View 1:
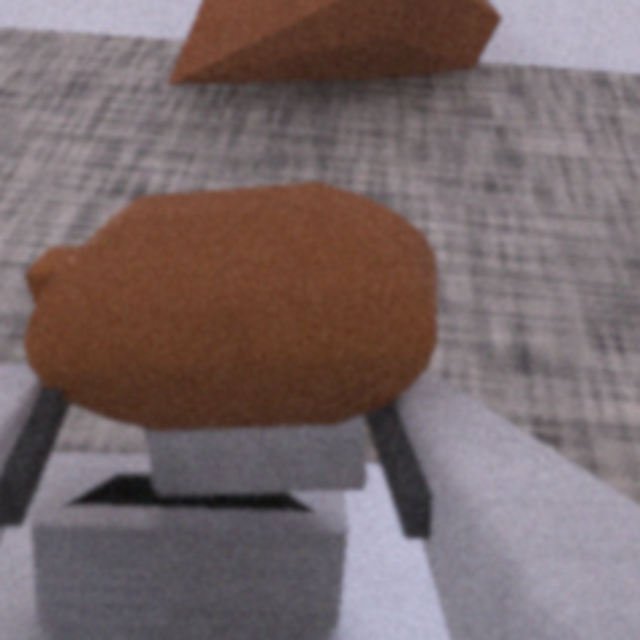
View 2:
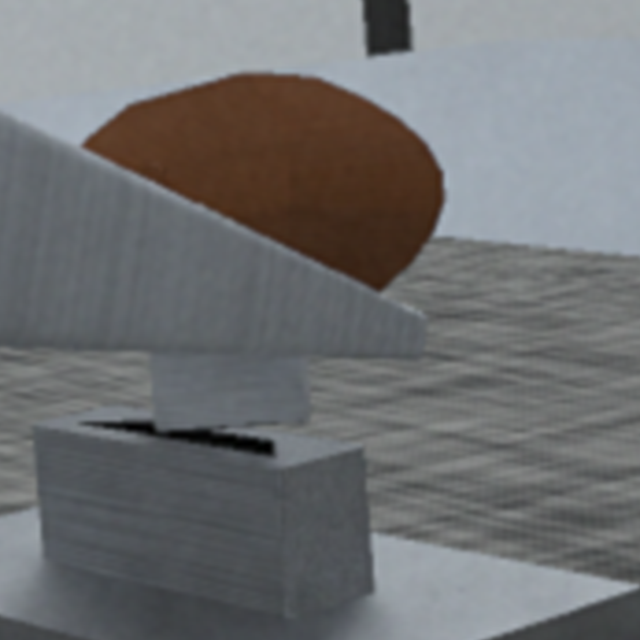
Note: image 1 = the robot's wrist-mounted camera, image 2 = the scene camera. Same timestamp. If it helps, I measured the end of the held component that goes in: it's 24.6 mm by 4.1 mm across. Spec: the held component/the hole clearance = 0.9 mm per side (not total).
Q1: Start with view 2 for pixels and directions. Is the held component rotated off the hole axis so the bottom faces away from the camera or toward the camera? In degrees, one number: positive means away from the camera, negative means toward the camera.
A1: -14
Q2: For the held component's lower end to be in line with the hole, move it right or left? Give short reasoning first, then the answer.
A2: Bottom at [243, 425], hole at [190, 434]
Gap along the axis ≈ 2.0 mm
Pushed straight in, it lands at [244, 445]
Its miss has a component of 53.2 px right
Scale that way ≈ 10.09 px/mm
Offset = 53.2 / 10.09 = 5.3 mm
Final answer: left
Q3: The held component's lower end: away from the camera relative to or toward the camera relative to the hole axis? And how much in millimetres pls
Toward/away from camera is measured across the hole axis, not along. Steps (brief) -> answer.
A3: View 2: bottom at [243, 425], hole at [190, 434]
View 1: bottom at [262, 484], hole at [191, 491]
Let g be the gap along the axis, d the offset away from view 2's camera, and s the offset to the right in view 2
s ≈ 5.3 mm
In view 2 it looks 0.7 mm out along the axis: 0.98 g + 0.21 d = 0.7
In view 1 it looks 8.2 mm across the axis (right is positive): -0.69 d + 0.73 s = 8.2
Solving: g = 2.1 mm, d = -6.3 mm
Final answer: toward, 6.3 mm
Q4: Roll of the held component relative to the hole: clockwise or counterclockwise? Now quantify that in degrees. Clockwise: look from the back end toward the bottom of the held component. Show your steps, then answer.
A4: Across its bottom, its midline runs from [227, 425] to [258, 425]
Matched to the hole, that would run from [229, 425] to [256, 426]
So it's rolled about 9° clockwise
Final answer: clockwise, 9°
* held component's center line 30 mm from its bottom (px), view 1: [227, 237]
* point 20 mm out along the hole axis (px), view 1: [193, 347]
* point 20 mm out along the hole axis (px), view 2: [174, 242]
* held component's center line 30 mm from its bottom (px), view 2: [222, 130]
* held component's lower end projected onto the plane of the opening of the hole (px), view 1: [261, 497]
